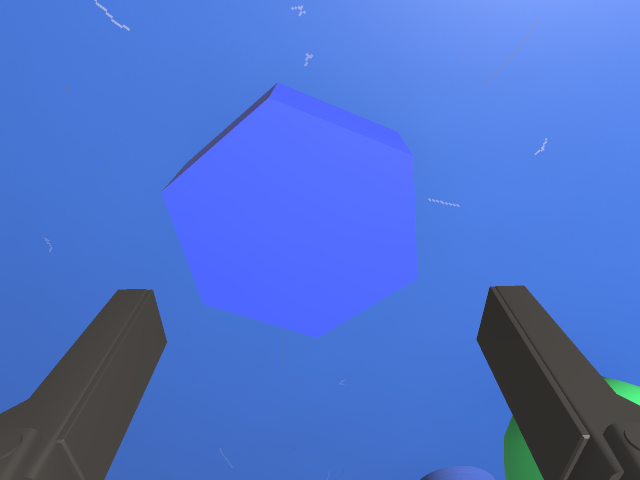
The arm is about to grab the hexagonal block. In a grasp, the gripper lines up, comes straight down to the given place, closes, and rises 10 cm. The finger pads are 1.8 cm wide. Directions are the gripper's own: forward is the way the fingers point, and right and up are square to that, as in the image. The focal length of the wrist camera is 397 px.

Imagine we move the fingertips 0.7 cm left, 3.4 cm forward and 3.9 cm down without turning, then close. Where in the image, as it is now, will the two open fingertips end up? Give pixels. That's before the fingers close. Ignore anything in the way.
[194, 336] and [412, 334]

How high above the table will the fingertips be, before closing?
0.6 cm

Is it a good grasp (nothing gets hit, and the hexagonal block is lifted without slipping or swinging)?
No.

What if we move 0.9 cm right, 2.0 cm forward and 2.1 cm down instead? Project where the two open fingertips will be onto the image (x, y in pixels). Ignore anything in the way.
[221, 323] and [474, 321]

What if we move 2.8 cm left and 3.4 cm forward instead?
[114, 249] and [363, 247]

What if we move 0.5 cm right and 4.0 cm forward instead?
[215, 239] and [455, 237]

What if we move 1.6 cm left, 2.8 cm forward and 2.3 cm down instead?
[155, 314] and [395, 312]

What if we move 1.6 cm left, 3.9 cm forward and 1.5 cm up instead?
[144, 202] and [400, 199]

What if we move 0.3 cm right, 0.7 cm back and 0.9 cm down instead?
[171, 362] and [497, 359]

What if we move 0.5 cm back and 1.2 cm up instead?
[143, 290] and [499, 287]
